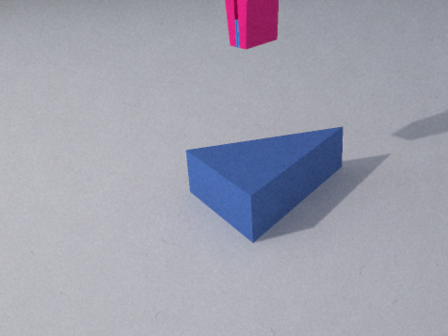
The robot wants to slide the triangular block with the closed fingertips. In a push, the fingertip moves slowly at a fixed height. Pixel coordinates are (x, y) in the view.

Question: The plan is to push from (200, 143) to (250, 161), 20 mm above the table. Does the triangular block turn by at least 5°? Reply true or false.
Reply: true
